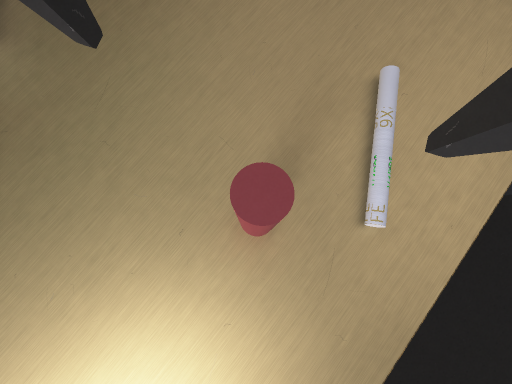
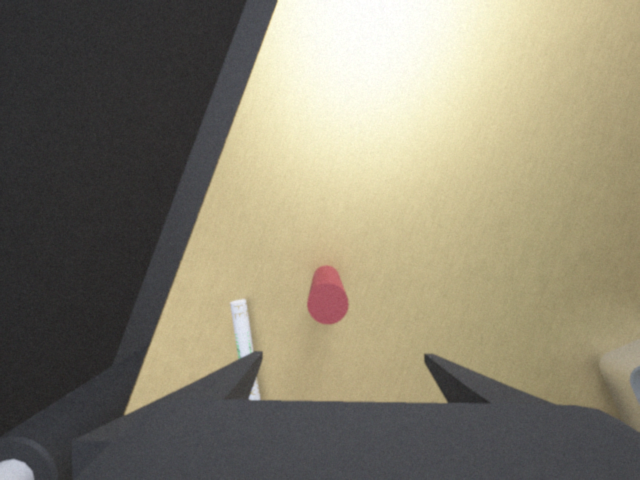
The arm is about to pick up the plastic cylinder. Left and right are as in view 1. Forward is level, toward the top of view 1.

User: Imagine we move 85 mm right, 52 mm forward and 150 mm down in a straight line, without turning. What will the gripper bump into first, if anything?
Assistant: Nothing
